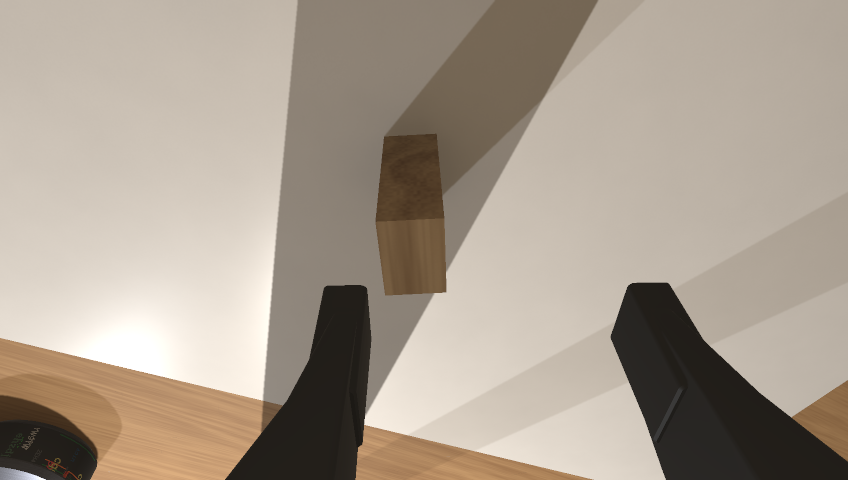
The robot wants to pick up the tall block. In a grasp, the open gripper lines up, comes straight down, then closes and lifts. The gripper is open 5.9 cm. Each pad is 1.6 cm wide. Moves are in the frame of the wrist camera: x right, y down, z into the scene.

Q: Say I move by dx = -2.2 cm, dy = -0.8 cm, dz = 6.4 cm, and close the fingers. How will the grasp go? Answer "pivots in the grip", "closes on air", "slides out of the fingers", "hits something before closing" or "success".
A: closes on air

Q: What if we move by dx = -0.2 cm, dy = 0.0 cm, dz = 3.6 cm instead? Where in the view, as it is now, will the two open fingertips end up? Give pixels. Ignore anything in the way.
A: (376, 296) and (567, 295)

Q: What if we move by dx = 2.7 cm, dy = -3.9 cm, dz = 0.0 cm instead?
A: (484, 148) and (731, 147)

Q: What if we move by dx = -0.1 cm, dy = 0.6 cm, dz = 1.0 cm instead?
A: (370, 332) and (600, 329)

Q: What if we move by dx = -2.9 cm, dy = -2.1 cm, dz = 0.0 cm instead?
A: (244, 224) and (494, 222)

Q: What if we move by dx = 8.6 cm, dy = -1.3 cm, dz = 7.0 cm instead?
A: (617, 252) and (772, 250)

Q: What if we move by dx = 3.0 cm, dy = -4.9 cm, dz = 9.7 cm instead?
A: (463, 166) and (599, 166)

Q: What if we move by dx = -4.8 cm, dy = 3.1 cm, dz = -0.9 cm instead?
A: (145, 463) and (416, 459)
